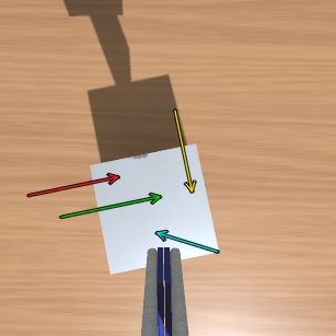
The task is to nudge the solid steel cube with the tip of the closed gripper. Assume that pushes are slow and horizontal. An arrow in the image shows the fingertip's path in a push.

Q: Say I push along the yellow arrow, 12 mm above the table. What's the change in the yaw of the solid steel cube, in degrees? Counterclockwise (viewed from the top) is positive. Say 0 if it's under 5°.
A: -53
